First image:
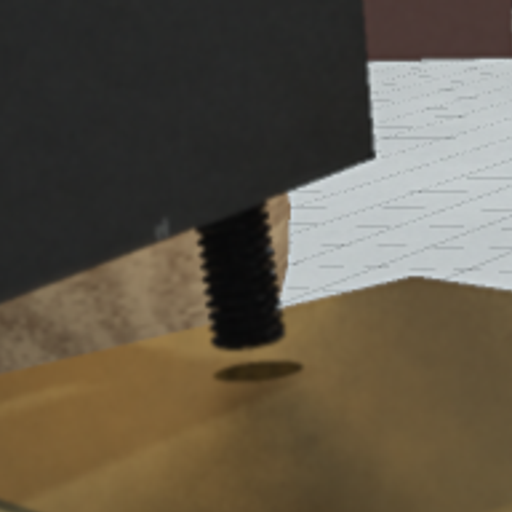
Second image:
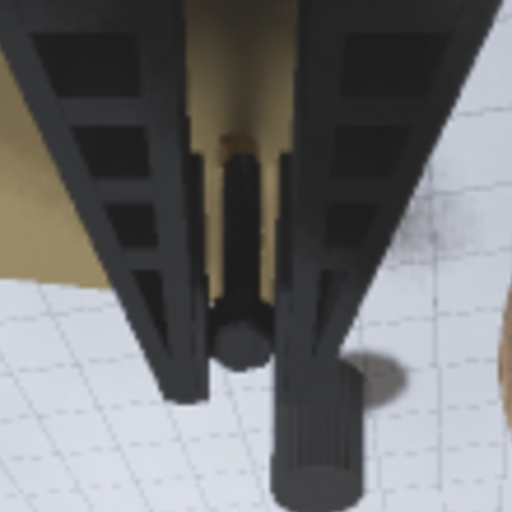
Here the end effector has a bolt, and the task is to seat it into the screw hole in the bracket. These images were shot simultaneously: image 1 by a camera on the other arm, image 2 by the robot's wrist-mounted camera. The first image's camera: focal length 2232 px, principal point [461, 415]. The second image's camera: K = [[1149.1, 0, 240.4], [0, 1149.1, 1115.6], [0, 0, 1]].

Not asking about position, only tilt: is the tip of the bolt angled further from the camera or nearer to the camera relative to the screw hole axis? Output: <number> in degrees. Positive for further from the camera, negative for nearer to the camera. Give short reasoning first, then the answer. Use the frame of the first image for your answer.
If it were straight, the bolt would be seen about 78° from end-on
It's seen about 76° from end-on
Its back end leans 78 - 76 = 2° nearer to the camera, so its tip points further from the camera
=> 2
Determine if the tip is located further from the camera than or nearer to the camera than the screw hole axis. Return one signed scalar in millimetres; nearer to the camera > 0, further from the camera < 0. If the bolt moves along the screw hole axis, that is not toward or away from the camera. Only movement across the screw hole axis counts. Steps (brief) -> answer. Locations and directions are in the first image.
The first image: tip at [249, 340], screw hole at [258, 371]
The second image: tip at [242, 168], screw hole at [236, 152]
Let g be the gap along the axis, d the offset away from the first image's camera, and s the offset to the right in the first image
s ≈ -0.4 mm
In the first image it looks 2.0 mm out along the axis: 0.97 g + 0.22 d = 2.0
In the second image it looks 0.7 mm across the axis (right is positive): 0.75 d - 0.67 s = 0.7
Solving: g = 1.9 mm, d = 0.6 mm
=> -0.6
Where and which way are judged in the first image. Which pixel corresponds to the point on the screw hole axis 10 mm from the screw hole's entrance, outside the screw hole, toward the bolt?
[241, 216]
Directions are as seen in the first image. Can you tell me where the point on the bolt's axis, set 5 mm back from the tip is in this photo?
[238, 264]
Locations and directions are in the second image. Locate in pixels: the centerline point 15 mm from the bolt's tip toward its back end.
[241, 285]
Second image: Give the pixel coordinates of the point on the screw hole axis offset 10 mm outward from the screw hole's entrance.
[236, 233]
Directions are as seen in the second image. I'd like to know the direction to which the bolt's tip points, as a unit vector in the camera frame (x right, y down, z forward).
[0.01, -1.00, 0.07]
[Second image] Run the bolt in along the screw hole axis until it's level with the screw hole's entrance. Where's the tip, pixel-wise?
[242, 153]
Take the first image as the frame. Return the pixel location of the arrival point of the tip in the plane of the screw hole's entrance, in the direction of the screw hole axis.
[252, 369]
